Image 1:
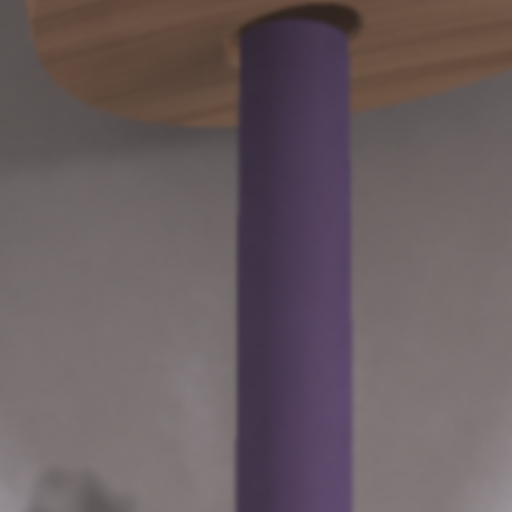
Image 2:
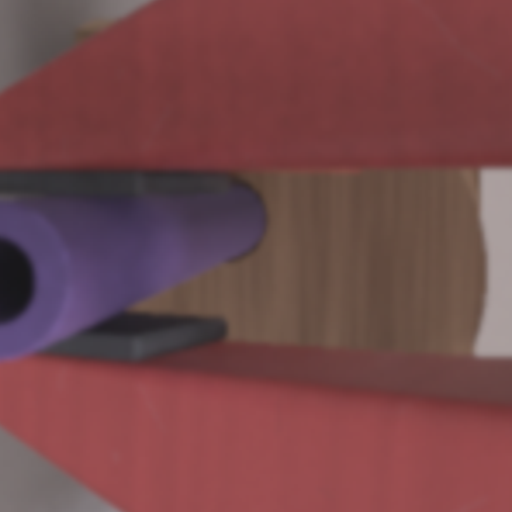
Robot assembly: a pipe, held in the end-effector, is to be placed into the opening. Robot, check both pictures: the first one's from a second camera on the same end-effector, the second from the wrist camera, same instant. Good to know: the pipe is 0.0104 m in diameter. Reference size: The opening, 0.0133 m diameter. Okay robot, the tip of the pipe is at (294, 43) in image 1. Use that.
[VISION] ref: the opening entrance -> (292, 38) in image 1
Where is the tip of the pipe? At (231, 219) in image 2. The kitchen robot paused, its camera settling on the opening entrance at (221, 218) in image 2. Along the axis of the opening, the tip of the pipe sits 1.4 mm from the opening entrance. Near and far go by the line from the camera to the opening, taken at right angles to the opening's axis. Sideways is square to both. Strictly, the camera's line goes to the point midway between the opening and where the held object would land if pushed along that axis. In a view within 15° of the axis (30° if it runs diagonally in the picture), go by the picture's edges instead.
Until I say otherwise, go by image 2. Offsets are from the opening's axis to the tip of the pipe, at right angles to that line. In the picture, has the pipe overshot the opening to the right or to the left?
It has overshot to the right.
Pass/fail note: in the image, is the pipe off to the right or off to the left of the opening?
Off to the right
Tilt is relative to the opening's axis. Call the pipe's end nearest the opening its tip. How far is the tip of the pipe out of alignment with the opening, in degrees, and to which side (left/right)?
6 degrees, right
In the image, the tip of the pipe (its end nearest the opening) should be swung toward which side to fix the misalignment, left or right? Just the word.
left
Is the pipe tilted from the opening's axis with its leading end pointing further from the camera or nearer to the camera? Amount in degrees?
13° further
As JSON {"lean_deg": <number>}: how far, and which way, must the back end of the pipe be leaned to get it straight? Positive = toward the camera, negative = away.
{"lean_deg": -13}
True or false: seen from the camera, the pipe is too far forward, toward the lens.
True
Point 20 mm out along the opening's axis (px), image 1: (344, 224)
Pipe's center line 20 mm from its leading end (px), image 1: (294, 240)
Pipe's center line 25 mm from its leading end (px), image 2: (206, 226)
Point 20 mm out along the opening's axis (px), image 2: (200, 258)
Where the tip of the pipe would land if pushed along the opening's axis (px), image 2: (232, 217)
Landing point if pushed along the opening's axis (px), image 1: (290, 31)
